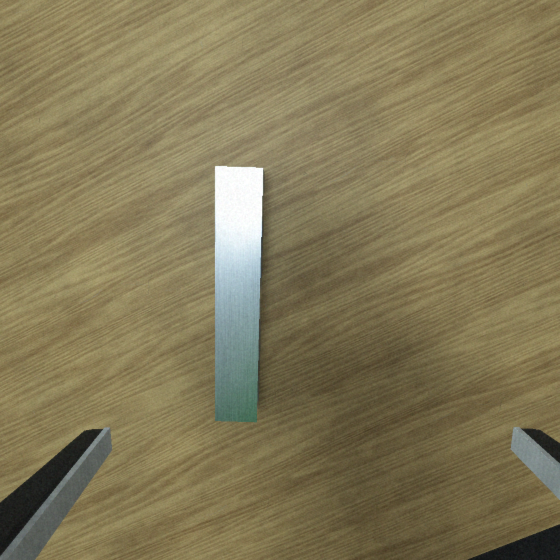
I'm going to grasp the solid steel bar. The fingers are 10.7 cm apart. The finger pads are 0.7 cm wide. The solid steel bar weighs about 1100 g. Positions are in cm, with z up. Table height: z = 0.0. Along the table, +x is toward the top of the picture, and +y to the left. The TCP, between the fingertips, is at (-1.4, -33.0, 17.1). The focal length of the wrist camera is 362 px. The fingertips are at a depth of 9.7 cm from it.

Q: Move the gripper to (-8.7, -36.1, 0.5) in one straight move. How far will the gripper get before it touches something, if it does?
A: About 16.0 cm
